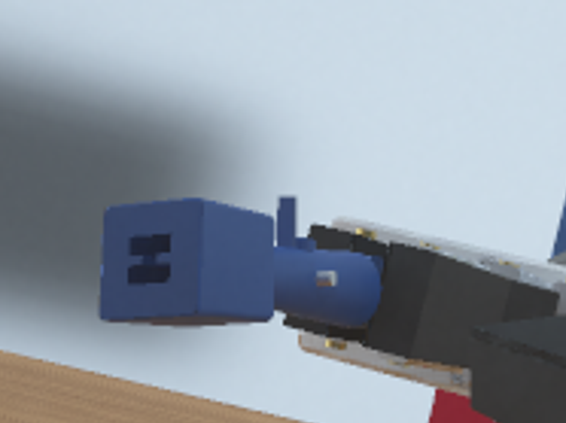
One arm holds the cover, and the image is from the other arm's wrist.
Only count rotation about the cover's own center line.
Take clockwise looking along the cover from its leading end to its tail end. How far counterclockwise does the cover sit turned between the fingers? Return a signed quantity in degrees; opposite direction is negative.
+16
